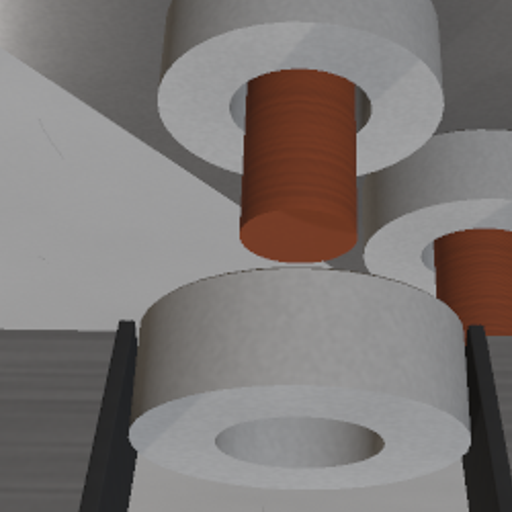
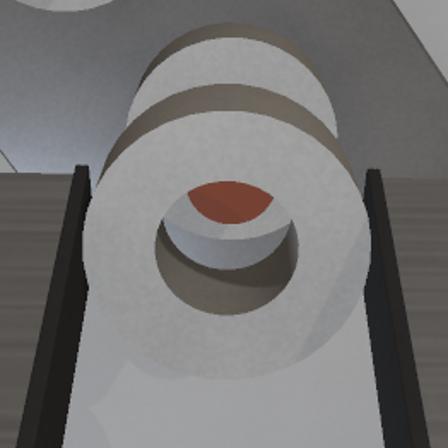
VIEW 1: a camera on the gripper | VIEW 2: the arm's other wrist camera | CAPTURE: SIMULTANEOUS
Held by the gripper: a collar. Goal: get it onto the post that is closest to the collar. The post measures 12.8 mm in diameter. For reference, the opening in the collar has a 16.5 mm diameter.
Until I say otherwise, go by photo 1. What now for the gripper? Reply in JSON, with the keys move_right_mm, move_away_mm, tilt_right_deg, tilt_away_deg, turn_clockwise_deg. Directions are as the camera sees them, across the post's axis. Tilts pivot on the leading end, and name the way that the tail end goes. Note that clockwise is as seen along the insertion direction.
{"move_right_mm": -0.5, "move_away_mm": -0.7, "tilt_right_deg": 0, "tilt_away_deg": 0, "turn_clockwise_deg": 0}
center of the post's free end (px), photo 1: [298, 237]
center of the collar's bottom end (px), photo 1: [301, 335]
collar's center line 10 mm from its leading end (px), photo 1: [299, 432]
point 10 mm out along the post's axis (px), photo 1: [296, 324]
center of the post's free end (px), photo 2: [231, 181]
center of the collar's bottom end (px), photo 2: [227, 209]
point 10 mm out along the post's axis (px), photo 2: [231, 211]
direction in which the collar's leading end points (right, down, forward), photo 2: [0.00, -0.18, 0.98]
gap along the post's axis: 11 mm
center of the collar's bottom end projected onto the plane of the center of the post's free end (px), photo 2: [227, 176]
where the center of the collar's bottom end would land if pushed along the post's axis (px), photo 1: [303, 240]
